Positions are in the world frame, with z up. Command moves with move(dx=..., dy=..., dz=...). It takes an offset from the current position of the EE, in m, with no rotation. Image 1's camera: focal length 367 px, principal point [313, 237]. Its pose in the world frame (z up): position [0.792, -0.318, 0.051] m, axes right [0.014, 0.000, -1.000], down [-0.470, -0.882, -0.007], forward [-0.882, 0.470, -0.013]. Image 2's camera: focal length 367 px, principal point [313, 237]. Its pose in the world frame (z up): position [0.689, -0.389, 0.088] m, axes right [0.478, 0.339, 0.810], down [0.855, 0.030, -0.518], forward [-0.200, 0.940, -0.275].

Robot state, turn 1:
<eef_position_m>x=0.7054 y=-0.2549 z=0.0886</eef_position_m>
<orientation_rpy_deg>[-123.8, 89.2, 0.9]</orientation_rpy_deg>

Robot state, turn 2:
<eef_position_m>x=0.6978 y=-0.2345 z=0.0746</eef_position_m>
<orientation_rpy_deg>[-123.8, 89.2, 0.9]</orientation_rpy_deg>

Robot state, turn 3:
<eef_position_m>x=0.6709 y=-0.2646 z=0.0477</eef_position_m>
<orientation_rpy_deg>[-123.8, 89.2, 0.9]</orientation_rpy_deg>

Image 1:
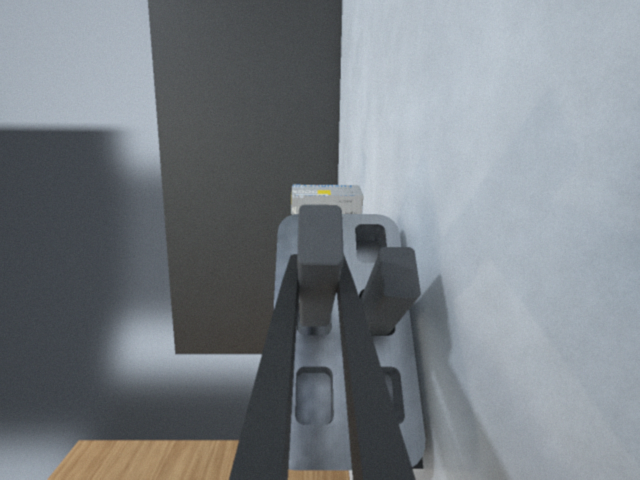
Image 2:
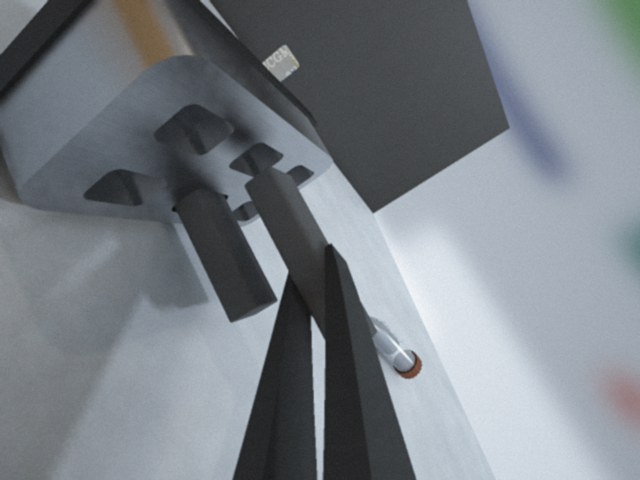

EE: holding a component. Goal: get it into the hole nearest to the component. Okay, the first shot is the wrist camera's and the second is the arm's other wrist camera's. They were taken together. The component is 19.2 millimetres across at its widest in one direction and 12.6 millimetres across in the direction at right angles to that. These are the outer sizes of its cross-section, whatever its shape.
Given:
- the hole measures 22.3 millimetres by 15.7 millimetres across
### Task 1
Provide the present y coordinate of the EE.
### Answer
-0.2646
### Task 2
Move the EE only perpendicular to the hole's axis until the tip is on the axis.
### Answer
move(dx=0.0000, dy=-0.0002, dz=0.0000)
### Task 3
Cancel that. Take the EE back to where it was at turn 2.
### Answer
move(dx=0.0269, dy=0.0301, dz=0.0269)
